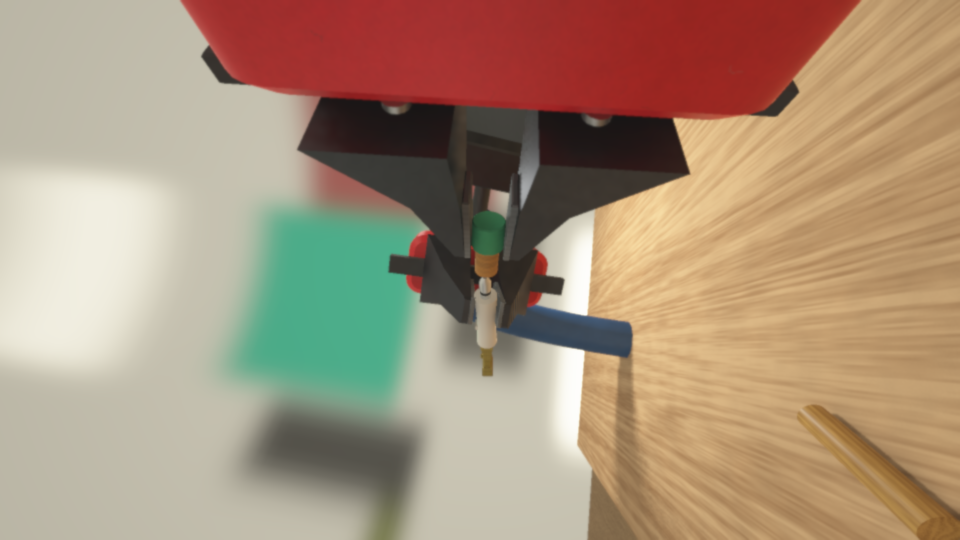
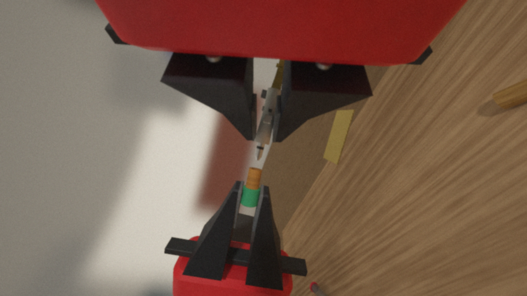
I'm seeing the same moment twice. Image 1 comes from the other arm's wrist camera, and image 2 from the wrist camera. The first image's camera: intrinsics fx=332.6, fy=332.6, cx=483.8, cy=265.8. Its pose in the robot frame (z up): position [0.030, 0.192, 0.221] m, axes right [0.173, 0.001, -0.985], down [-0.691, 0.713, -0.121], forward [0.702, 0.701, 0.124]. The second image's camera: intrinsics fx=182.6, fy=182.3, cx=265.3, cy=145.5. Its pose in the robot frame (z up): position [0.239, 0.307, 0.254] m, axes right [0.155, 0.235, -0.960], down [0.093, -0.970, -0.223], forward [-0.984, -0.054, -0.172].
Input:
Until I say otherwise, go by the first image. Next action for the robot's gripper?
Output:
Swing the gripped component's back end 4° to the left, pivoting on its tip. Shift the gripped component 2 mm toward the viewer. Then slide it straight in.

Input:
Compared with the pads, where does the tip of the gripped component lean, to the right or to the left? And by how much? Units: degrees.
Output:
left, 11°
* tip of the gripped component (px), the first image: x=485, y=277
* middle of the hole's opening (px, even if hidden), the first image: x=486, y=269
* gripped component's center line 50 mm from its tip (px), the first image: x=487, y=344
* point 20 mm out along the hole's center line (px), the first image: x=484, y=301
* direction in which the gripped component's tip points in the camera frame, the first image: [-0.02, -0.71, -0.70]
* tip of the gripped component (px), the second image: x=257, y=160
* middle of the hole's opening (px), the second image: x=255, y=168
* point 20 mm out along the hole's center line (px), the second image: x=261, y=139
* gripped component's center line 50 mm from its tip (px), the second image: x=277, y=84
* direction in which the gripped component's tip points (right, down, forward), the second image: [-0.26, 0.97, 0.05]
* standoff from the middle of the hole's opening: 6 mm
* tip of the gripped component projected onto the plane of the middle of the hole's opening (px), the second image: x=255, y=169
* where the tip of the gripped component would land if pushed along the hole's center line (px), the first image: x=485, y=266
